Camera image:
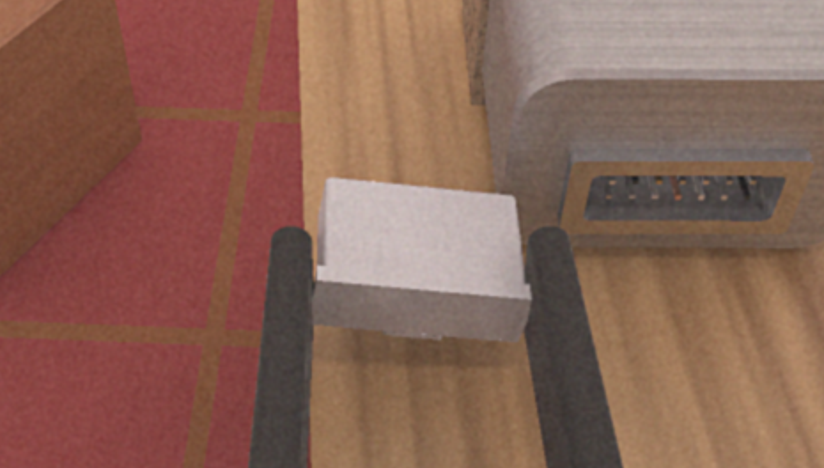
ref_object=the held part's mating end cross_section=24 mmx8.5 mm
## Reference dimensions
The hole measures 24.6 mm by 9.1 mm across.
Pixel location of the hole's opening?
(683, 198)
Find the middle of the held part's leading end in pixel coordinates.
(415, 206)
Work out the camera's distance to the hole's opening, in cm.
15.1 cm
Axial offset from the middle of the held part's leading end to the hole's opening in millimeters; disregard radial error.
1.7 mm
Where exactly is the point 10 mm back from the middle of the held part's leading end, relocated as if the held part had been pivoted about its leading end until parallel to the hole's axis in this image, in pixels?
(418, 272)
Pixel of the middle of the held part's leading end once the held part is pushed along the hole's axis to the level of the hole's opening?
(415, 196)
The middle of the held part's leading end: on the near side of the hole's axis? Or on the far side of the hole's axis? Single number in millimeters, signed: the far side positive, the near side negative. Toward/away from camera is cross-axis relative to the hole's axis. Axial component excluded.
-7.8
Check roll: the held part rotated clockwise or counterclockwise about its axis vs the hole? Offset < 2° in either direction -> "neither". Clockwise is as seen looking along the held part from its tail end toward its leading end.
clockwise
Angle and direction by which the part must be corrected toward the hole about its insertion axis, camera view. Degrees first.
9° counterclockwise
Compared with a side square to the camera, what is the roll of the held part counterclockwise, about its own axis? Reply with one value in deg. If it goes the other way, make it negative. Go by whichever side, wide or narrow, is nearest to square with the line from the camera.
-12
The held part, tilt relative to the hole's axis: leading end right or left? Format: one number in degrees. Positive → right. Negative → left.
0
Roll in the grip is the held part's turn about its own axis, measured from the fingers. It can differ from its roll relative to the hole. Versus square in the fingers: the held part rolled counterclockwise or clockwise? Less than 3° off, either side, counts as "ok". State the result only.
clockwise
